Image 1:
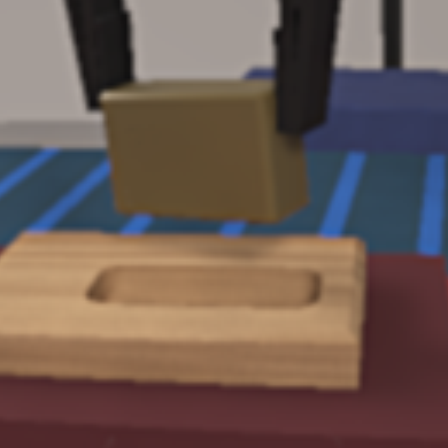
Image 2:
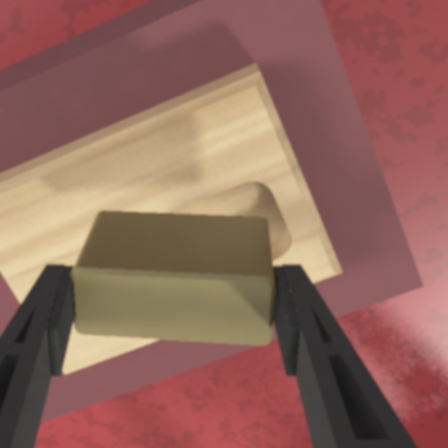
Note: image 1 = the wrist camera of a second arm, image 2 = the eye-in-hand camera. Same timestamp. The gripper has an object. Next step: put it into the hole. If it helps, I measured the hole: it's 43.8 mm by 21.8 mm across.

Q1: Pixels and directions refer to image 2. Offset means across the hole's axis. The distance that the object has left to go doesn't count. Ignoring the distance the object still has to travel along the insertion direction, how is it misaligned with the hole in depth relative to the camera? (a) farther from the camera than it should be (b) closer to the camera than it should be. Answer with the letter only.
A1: b
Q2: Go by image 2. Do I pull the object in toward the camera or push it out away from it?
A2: Push it out away from the camera, 8.2 mm.
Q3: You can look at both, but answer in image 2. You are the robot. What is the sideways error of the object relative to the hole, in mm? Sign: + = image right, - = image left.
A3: -3.1 mm
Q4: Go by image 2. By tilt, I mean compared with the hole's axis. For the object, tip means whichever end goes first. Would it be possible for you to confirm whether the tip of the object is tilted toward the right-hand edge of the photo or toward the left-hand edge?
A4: It is tilted toward the right-hand edge.
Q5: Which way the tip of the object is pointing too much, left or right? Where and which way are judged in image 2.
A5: It points too much to the right.
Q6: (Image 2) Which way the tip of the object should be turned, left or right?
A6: It should be turned to the left.
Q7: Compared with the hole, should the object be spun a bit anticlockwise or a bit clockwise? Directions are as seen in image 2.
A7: anticlockwise
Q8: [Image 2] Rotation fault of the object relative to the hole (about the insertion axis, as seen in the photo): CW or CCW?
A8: CW
